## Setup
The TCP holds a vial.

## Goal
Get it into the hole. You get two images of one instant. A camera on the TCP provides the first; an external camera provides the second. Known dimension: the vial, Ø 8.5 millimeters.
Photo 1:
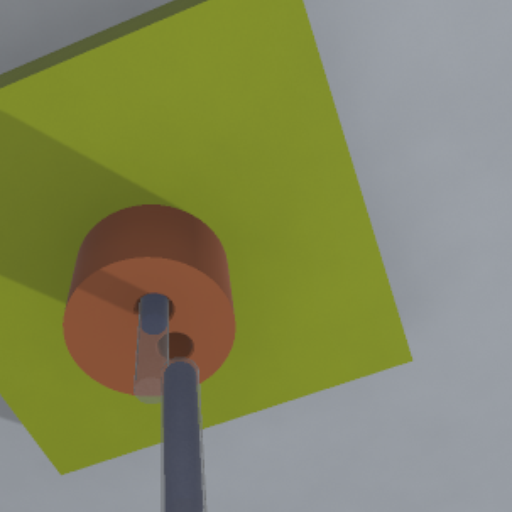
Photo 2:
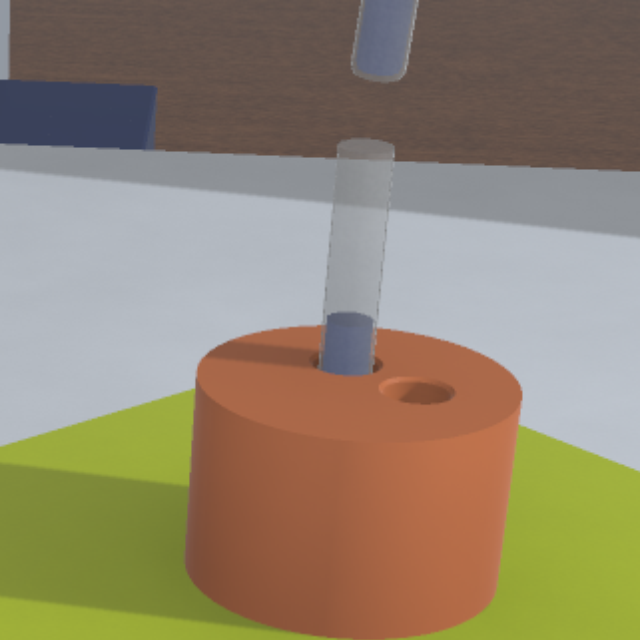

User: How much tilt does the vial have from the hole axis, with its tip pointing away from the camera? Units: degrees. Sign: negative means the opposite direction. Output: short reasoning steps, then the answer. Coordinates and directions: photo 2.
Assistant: Tip at (377, 73)
10 mm back along its center line: (388, 10)
If it were straight, that would be at (383, 8)
The difference has a component of 1.6 px nearer to the camera
At about 1.4 px/mm, that's 1.6 / 1.4 = 1.1 mm
Its rear end leans asin(1.1 / 10) = 6° that way, so its tip points further from the camera
Answer: +6

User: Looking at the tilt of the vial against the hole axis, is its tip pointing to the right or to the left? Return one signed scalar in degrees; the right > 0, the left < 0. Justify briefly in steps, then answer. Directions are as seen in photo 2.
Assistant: Tip at (377, 73)
10 mm back along its center line: (388, 10)
If it were straight, that would be at (383, 8)
The difference has a component of 4.6 px to the right
At about 6.62 px/mm, that's 4.6 / 6.62 = 0.7 mm
Its rear end leans asin(0.7 / 10) = 4° that way, so its tip points to the left
Answer: -4

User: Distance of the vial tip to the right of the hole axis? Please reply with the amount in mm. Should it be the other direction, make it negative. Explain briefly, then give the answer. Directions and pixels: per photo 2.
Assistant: Tip at (377, 73), hole at (417, 390)
Gap along the axis ≈ 42.5 mm
Pushed straight in, it lands at (352, 331)
Its miss has a component of 70.0 px to the left
Scale that way ≈ 6.4 px/mm
Offset = 70.0 / 6.4 = 10.9 mm
Answer: -10.9

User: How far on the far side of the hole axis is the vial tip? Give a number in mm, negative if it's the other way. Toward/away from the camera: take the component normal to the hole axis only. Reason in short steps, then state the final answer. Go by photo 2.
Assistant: Photo 2: tip at (377, 73), hole at (417, 390)
Photo 1: tip at (179, 368), hole at (174, 347)
Let g be the gap along the axis, d the offset away from photo 2's camera, and s the offset to the right in photo 2
s ≈ -10.9 mm
In photo 2 it looks 48.3 mm out along the axis: 0.93 g + 0.36 d + 0.01 s = 48.3
In photo 1 it looks 4.8 mm out along the axis: 0.61 g - 0.71 d + 0.36 s = 4.8
Solving: g = 42.6 mm, d = 24.3 mm
Answer: +24.3
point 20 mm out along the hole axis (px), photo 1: (175, 392)
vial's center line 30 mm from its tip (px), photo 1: (183, 483)
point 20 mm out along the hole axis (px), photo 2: (430, 265)
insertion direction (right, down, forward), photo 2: [-0.01, 0.89, 0.45]
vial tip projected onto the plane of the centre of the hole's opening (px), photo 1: (178, 270)
